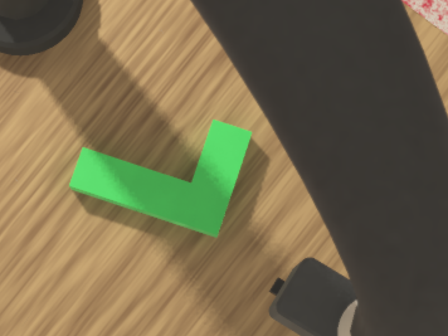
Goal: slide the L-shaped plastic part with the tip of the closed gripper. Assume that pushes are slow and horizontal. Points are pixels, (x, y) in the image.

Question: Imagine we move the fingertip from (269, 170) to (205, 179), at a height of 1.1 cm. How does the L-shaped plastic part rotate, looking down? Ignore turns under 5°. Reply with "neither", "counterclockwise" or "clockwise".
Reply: neither
